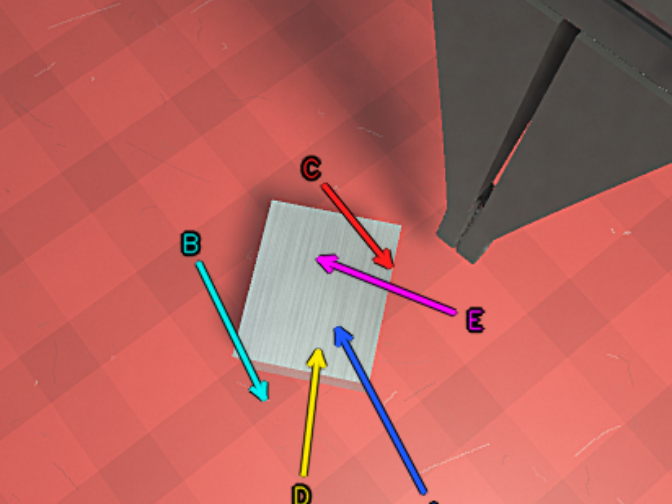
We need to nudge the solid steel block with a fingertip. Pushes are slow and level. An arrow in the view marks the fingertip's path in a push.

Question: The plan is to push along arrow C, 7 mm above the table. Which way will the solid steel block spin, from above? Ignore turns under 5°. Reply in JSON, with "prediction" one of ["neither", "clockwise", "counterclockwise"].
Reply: {"prediction": "clockwise"}
